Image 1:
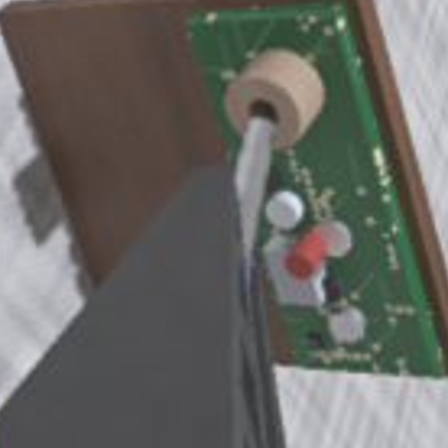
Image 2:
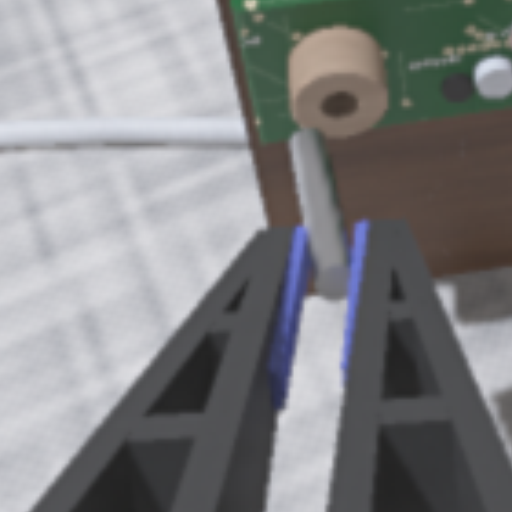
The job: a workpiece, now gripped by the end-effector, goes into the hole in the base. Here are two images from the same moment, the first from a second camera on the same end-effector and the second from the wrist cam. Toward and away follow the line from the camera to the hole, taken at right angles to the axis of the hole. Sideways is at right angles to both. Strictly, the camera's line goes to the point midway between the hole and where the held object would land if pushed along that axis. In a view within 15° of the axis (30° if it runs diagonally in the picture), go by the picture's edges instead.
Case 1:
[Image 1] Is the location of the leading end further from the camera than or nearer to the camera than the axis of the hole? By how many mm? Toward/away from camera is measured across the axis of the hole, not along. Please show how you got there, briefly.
Image 1: leading end at (260, 132), hole at (263, 113)
Image 2: leading end at (308, 143), hole at (340, 105)
Let g be the gap along the axis, d the offset away from image 1's camera, and s the offset to the right in image 1
s ≈ 1.4 mm
In image 1 it looks 2.2 mm out along the axis: 0.66 g + 0.75 d = 2.2
In image 2 it looks -4.4 mm across the axis (right is positive): 0.7 d + 0.71 s = -4.4
Solving: g = 12.1 mm, d = -7.7 mm
Final answer: 7.7 mm nearer
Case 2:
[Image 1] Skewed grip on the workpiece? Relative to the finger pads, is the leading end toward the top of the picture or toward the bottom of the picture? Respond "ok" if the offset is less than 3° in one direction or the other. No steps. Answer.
up
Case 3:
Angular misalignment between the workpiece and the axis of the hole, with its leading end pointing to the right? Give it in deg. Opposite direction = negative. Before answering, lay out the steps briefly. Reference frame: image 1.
Leading end at (260, 132)
10 mm back along its center line: (250, 175)
If it were straight, that would be at (229, 171)
The difference has a component of 18.8 px to the right
At about 7.36 px/mm, that's 18.8 / 7.36 = 2.6 mm
Its rear end leans asin(2.6 / 10) = 15° that way, so its leading end points to the left
Final answer: -15
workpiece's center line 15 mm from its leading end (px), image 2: (321, 209)
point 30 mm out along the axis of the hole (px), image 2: (357, 288)
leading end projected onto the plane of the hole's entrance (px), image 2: (304, 75)
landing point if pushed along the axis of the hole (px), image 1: (293, 89)
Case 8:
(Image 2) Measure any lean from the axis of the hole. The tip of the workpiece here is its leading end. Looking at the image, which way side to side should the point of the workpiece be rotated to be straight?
Right
